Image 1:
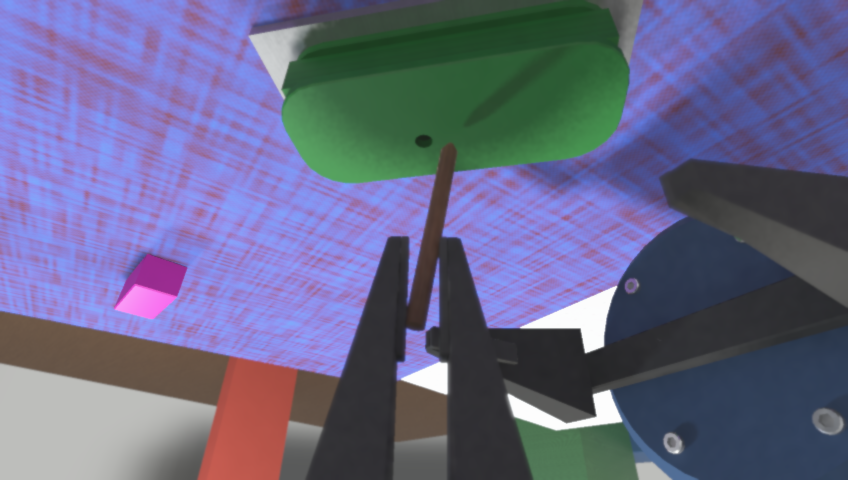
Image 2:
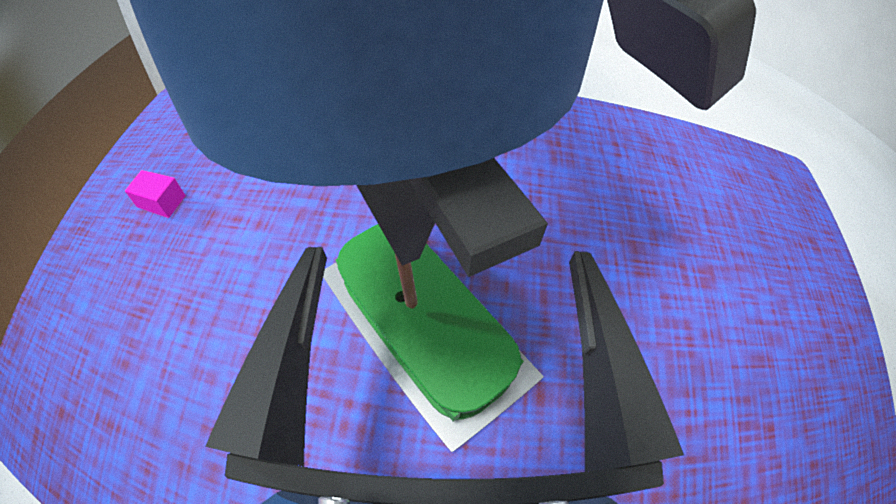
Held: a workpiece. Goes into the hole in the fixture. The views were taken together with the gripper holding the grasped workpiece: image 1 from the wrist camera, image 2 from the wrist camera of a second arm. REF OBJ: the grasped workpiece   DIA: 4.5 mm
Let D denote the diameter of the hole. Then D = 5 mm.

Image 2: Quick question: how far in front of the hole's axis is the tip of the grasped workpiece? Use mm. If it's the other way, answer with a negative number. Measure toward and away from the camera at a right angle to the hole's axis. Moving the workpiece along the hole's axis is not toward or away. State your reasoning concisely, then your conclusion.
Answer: Image 2: tip at [412, 306], hole at [401, 296]
Image 1: tip at [450, 145], hole at [423, 141]
Let g be the gap along the axis, d the offset away from image 2's camera, and s the offset to the right in image 2
s ≈ 3.7 mm
In image 2 it looks -4.4 mm out along the axis: 0.46 g + 0.89 d - 0.02 s = -4.4
In image 1 it looks 0.8 mm out along the axis: 0.7 g - 0.2 d - 0.69 s = 0.8
Solving: g = 3.0 mm, d = -6.4 mm
Answer: +6.4
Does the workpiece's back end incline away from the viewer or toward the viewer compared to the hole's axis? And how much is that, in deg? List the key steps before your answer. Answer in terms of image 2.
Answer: If it were straight, the workpiece would be seen about 26° from end-on
It's seen about 35° from end-on
Its back end leans 35 - 26 = 9° away from the viewer, so its tip points toward the viewer
Answer: 9° away
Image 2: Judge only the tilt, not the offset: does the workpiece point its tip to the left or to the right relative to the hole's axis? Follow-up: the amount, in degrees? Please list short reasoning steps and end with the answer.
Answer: Tip at [412, 306]
20 mm back along its center line: [405, 273]
If it were straight, that would be at [409, 280]
The difference has a component of 2.2 px to the left
At about 3.02 px/mm, that's 2.2 / 3.02 = 0.7 mm
Its back end leans asin(0.7 / 20) = 2° that way, so its tip points to the right
Answer: 2° right
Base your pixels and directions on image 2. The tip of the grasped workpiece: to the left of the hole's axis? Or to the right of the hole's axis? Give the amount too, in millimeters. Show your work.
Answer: Tip at [412, 306], hole at [401, 296]
Gap along the axis ≈ 3.0 mm
Pushed straight in, it lands at [412, 310]
Its miss has a component of 9.5 px to the right
Scale that way ≈ 2.6 px/mm
Offset = 9.5 / 2.6 = 3.7 mm
Answer: 3.7 mm right
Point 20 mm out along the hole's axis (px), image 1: [422, 197]
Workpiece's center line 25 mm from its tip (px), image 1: [436, 218]
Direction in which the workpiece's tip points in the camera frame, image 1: [0.17, -0.82, 0.55]
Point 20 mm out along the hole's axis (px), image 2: [396, 269]
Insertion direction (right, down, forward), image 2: [-0.02, 0.56, 0.83]
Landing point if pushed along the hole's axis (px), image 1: [450, 137]
